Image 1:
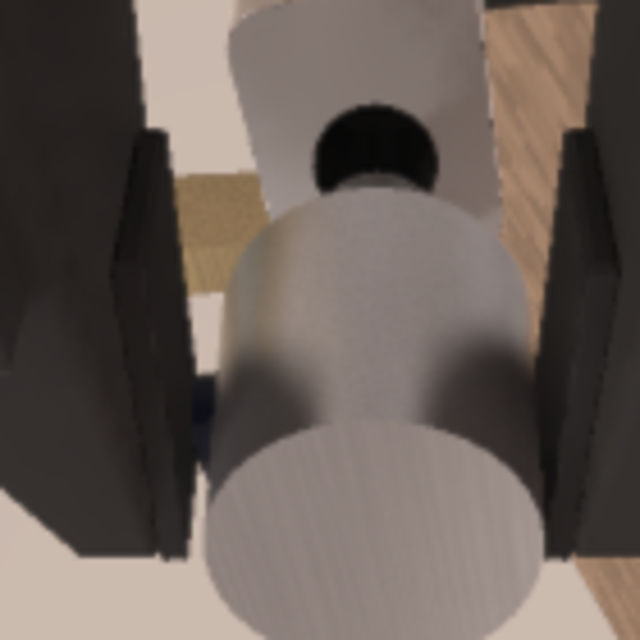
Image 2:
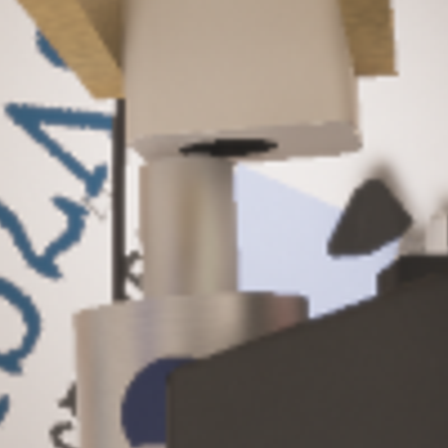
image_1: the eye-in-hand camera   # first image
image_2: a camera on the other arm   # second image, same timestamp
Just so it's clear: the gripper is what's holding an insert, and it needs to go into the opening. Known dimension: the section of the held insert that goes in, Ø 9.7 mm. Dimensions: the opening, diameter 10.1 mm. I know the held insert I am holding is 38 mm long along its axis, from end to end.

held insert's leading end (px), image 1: (377, 225)
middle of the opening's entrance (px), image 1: (375, 166)
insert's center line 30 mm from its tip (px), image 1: (374, 472)
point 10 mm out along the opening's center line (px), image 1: (374, 236)
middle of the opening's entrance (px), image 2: (229, 148)
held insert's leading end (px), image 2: (186, 164)
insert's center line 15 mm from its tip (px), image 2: (192, 313)
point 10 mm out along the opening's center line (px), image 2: (233, 246)
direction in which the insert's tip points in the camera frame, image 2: [-0.09, -0.96, 0.27]
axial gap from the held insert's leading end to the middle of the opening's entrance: 1.4 mm
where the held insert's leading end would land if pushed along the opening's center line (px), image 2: (185, 151)
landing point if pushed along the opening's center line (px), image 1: (377, 216)
